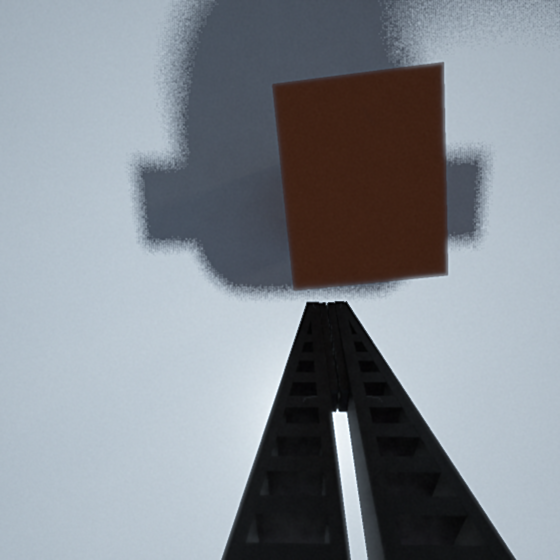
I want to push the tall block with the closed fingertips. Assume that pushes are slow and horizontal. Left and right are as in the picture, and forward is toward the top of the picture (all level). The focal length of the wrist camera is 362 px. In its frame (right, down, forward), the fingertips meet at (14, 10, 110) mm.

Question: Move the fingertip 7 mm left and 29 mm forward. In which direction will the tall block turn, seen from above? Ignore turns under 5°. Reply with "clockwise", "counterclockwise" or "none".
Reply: clockwise

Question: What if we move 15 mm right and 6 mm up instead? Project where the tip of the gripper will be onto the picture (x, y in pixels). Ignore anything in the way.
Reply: (381, 317)

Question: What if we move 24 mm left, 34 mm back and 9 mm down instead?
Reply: (252, 395)

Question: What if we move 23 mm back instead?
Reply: (324, 382)
